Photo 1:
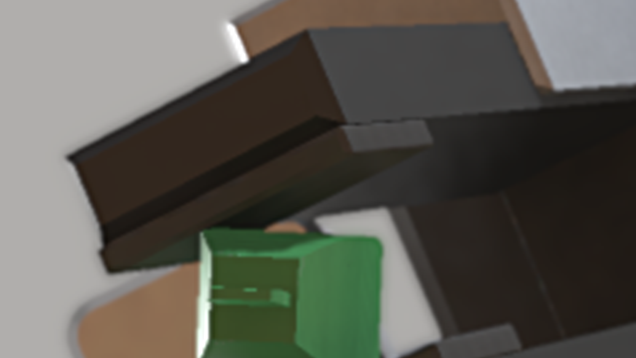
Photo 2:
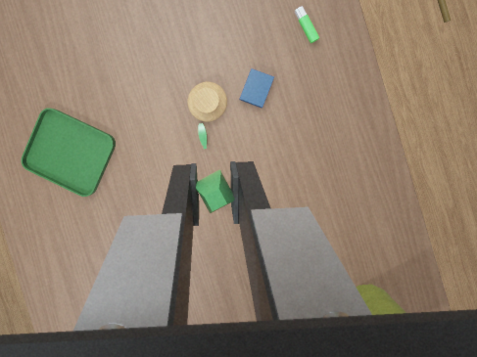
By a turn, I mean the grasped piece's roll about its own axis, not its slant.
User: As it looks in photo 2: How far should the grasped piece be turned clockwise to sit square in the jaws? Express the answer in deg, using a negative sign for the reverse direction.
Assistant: 26
